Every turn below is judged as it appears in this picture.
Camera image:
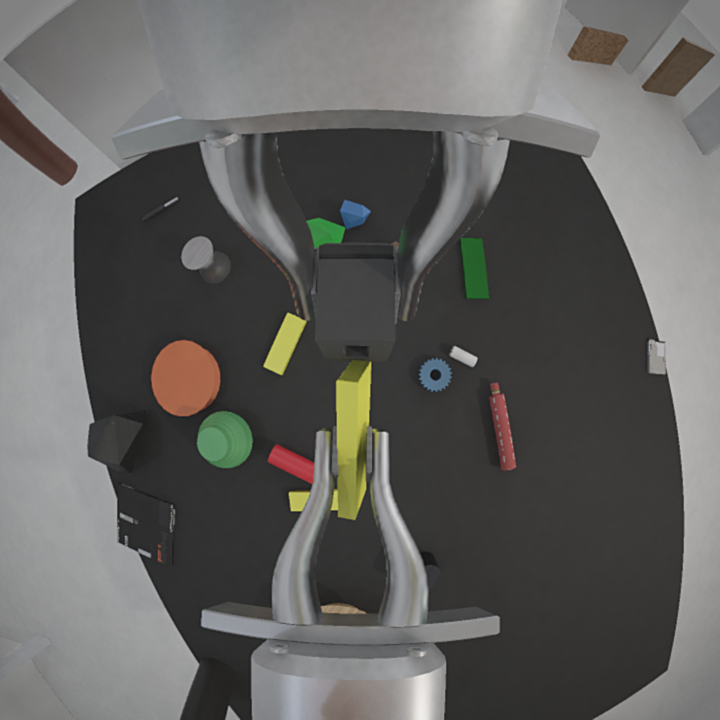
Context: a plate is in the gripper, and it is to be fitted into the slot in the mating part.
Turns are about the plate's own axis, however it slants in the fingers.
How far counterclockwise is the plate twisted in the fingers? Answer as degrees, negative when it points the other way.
-13
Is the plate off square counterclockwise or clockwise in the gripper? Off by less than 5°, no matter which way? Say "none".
Clockwise
